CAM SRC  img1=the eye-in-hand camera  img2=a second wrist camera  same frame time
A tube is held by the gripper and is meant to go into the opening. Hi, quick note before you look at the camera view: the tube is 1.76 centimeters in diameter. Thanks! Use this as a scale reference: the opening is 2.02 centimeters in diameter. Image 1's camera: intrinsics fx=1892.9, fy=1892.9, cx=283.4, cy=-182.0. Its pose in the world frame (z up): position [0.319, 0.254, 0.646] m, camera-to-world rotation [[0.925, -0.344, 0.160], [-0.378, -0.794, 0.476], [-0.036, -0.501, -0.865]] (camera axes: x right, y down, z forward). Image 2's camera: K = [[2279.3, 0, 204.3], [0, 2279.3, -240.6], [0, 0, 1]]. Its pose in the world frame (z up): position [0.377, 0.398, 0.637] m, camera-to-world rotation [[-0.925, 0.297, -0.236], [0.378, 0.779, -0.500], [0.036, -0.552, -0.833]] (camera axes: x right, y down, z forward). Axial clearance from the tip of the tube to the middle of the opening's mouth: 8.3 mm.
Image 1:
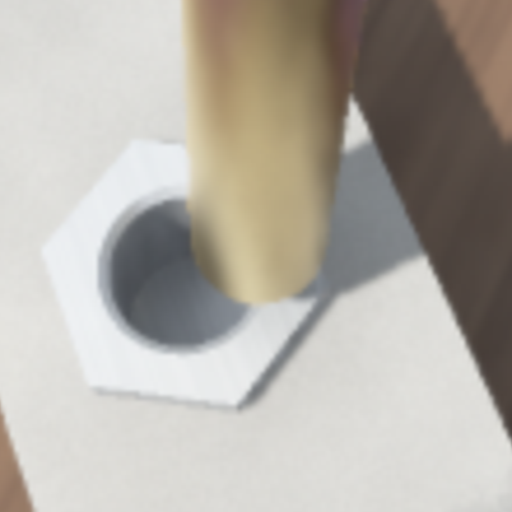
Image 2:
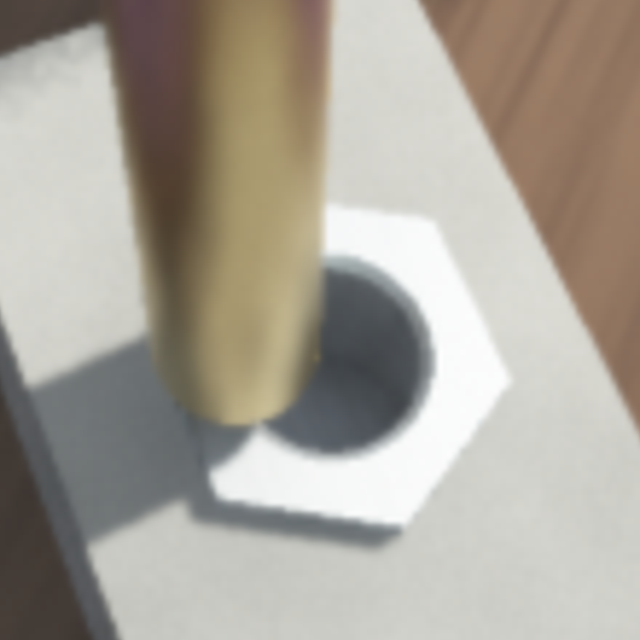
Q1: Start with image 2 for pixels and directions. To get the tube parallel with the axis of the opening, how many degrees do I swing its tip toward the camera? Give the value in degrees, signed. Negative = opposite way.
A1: +1

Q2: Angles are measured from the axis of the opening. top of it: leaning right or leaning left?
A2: left

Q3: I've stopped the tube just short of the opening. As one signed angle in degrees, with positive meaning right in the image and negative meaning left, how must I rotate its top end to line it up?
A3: 4°

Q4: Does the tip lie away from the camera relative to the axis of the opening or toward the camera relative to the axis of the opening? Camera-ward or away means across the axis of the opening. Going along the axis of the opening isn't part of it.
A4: toward

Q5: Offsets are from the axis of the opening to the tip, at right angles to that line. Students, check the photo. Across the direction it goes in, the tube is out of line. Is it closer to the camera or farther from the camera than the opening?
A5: Closer
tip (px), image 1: (259, 236)
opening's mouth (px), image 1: (183, 267)
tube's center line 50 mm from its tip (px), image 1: (268, 88)
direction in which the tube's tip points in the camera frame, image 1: [-0.03, 0.50, 0.86]
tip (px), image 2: (235, 339)
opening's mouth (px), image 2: (328, 354)
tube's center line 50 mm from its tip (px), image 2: (224, 139)
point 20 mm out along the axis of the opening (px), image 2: (345, 286)
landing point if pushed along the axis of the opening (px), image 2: (231, 366)
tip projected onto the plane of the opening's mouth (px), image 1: (262, 255)
